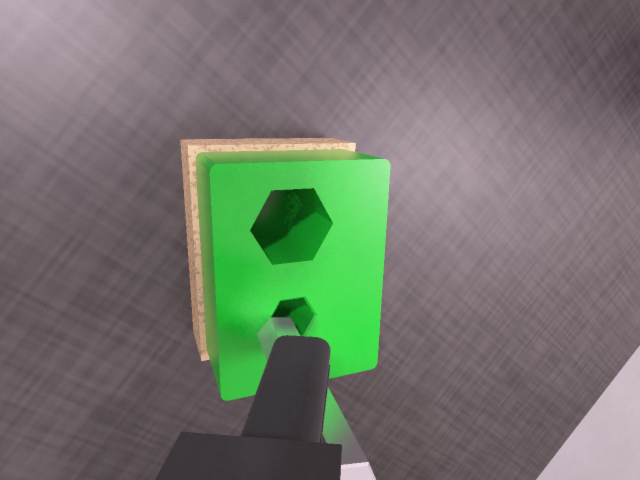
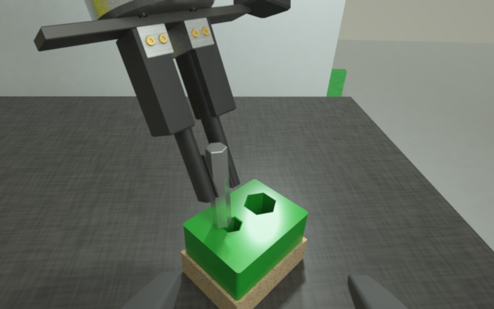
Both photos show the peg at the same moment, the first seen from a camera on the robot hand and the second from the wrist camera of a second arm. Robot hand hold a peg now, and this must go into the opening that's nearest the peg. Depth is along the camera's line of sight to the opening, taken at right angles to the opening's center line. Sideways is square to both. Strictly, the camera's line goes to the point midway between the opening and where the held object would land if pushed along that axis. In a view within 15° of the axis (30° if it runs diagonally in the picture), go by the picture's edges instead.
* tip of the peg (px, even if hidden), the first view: [277, 333]
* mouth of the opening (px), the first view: [292, 319]
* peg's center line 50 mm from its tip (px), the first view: [324, 437]
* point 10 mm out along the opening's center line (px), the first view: [302, 333]
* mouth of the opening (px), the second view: [231, 223]
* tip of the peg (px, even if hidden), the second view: [222, 222]
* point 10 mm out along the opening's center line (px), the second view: [231, 214]
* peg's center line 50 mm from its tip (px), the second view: [217, 166]
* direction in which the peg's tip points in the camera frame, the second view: [0.02, 0.85, 0.53]
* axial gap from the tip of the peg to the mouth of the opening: 0.06 cm
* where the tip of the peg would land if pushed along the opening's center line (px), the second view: [222, 222]
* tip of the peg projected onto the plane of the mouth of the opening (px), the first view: [276, 332]

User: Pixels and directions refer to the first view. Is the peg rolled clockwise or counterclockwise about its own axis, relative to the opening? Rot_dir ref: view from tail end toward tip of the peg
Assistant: clockwise

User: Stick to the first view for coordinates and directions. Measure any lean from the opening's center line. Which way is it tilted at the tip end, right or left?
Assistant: right
